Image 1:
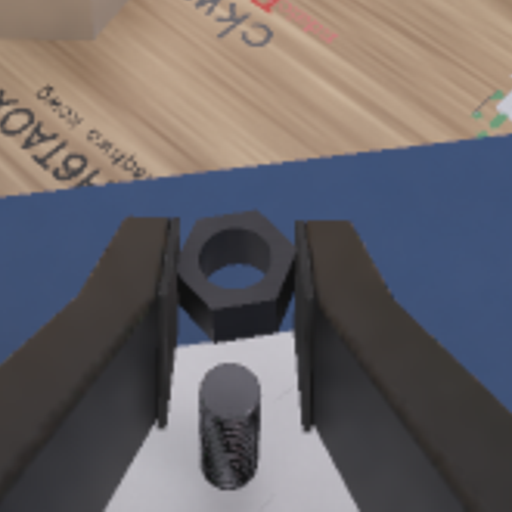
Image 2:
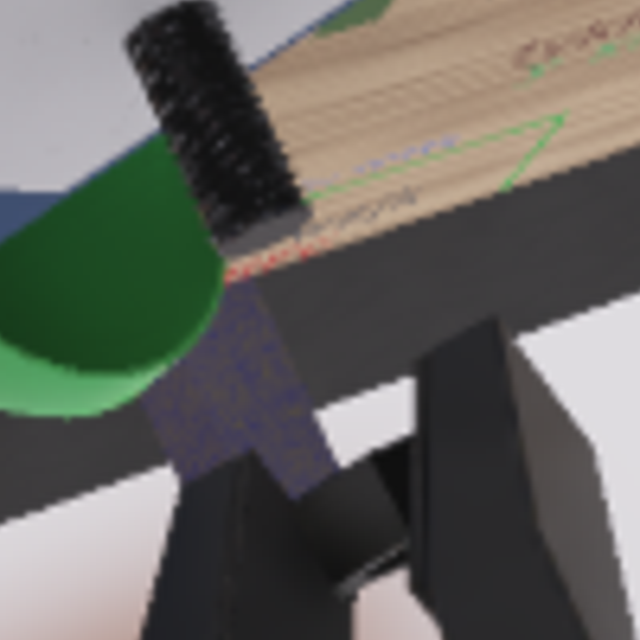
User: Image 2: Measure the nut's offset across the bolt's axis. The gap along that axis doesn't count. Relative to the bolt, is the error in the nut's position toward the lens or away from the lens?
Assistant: Away from the lens

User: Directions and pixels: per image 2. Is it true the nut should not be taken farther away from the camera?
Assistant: Yes

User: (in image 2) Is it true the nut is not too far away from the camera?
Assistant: No

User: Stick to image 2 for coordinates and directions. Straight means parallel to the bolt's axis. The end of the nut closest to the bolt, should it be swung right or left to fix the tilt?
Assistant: It should be swung right.

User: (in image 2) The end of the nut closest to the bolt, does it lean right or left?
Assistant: It leans left.

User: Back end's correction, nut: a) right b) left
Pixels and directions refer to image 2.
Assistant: b
